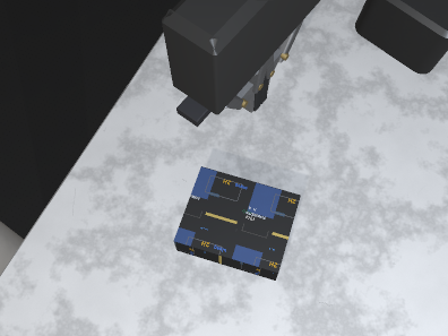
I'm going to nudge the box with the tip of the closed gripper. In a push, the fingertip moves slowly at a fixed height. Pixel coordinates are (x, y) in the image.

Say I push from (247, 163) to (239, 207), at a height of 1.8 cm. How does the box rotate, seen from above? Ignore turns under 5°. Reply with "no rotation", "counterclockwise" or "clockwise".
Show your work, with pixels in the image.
In the image, it goes mostly down.
The center of mass is at (238, 223).
The push's line passes through the center of mass.
Pushing down, through the center of mass, slides it with almost no turn.
Answer: no rotation
